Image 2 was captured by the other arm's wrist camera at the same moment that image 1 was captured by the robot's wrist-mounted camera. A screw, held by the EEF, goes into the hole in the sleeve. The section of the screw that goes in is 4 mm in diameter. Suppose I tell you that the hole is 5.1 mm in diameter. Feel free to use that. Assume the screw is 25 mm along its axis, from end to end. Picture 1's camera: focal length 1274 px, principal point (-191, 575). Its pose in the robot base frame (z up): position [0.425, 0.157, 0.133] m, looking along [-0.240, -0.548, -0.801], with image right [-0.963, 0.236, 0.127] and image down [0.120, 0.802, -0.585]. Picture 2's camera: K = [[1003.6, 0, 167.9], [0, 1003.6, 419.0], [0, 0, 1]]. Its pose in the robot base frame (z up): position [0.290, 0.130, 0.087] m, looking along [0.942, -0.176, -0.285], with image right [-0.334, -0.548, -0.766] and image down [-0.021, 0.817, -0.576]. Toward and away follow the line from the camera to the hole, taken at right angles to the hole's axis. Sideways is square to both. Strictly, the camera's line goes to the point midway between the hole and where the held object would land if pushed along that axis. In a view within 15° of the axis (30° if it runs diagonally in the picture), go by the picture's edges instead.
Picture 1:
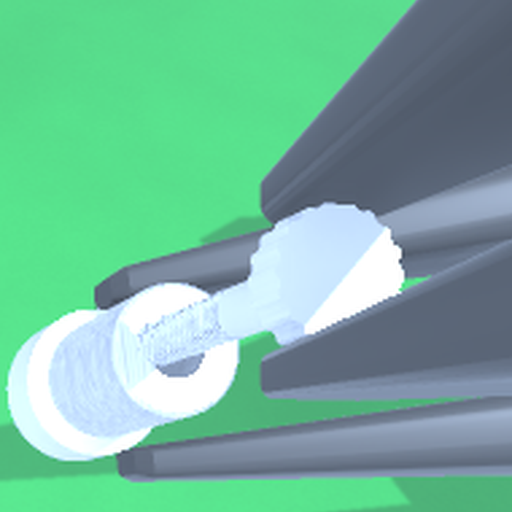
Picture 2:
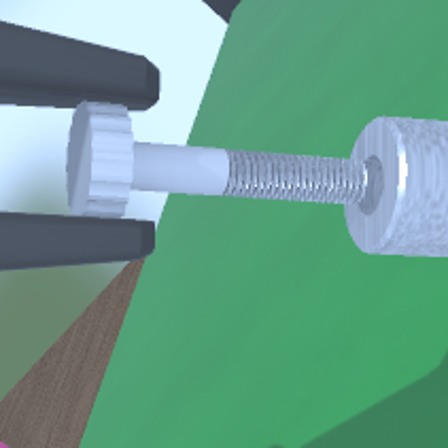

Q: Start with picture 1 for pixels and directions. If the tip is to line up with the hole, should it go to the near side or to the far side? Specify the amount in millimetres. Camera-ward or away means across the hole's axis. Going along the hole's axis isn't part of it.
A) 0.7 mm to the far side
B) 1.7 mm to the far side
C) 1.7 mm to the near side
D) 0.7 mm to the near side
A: B

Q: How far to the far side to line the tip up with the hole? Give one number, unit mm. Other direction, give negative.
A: 1.7

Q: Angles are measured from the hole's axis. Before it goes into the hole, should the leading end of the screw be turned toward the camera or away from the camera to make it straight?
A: away
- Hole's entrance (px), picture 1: (177, 349)
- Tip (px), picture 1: (156, 343)
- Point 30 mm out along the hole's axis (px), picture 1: (387, 263)
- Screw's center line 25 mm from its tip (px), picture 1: (338, 273)
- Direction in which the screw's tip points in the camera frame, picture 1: [-0.21, 0.01, 0.98]
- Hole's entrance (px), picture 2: (370, 185)
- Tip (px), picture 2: (357, 182)
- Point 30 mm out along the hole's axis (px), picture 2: (21, 163)
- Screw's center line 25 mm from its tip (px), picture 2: (80, 162)
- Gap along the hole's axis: 0.3 mm
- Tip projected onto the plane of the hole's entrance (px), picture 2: (360, 182)
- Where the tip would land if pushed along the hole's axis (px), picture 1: (155, 343)

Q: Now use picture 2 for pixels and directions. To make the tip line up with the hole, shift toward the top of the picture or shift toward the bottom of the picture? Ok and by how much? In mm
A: Down, 0.2 mm
